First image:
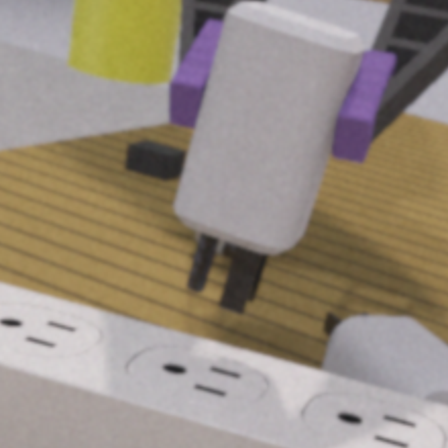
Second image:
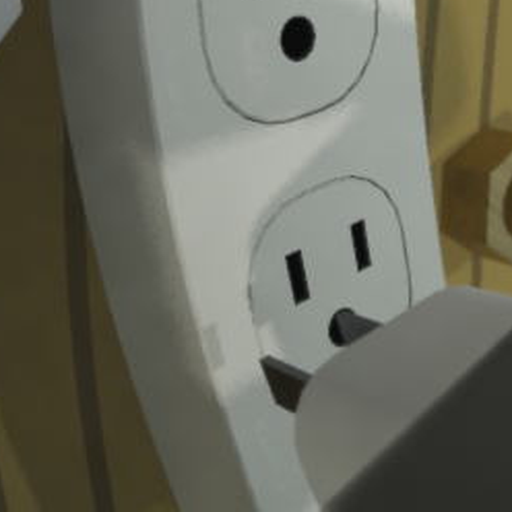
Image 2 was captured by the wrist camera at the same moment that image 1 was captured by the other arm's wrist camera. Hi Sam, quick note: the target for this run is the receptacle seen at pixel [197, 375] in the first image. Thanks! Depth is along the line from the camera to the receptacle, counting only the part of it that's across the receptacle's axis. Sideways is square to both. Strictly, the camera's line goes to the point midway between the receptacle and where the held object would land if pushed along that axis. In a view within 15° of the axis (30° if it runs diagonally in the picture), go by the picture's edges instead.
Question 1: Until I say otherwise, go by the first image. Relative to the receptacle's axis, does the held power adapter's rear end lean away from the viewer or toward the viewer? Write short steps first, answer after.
If it were straight, the held power adapter would be seen about 71° from end-on
It's seen about 73° from end-on
Its rear end leans 73 - 71 = 2° away from the viewer, so its tip points toward the viewer
Final answer: away

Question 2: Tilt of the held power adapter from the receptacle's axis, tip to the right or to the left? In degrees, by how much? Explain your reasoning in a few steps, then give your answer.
Tip at [216, 297]
50 mm back along its center line: [279, 89]
If it were straight, that would be at [255, 84]
The difference has a component of 25.3 px to the right
At about 4.45 px/mm, that's 25.3 / 4.45 = 5.7 mm
Its rear end leans asin(5.7 / 50) = 7° that way, so its tip points to the left
Final answer: 7 degrees left

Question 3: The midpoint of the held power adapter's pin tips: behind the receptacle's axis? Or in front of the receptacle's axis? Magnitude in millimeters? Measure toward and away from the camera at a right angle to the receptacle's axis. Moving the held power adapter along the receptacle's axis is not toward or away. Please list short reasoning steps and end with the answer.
The first image: tip at [216, 297], receptacle at [197, 375]
The second image: tip at [321, 390], receptacle at [336, 292]
Let g be the gap along the axis, d the offset away from the first image's camera, and s the offset to the right in the first image
s ≈ 1.2 mm
In the first image it looks 19.5 mm out along the axis: 0.92 g + 0.39 d = 19.5
In the second image it looks 12.6 mm across the axis (down is positive): 0.8 d - 0.6 s = 12.6
Solving: g = 14.1 mm, d = 16.6 mm
Final answer: 16.6 mm behind

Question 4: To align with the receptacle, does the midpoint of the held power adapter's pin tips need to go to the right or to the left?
left
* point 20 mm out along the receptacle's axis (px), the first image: [211, 295]
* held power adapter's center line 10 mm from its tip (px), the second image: [369, 411]
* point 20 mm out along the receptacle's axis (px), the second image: [434, 330]
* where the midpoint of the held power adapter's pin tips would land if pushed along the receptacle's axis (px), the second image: [255, 356]
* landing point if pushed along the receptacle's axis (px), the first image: [207, 350]

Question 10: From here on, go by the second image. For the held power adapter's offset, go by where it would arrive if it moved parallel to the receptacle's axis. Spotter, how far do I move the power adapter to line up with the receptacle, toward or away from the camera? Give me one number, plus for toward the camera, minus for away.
-10.0 mm

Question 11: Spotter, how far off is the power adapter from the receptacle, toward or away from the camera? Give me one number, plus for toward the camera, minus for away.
+10.0 mm

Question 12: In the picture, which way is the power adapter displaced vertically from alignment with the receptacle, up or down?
Down

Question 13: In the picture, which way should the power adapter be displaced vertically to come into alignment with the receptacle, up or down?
Up

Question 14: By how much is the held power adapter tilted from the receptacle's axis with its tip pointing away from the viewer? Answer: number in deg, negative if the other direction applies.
6
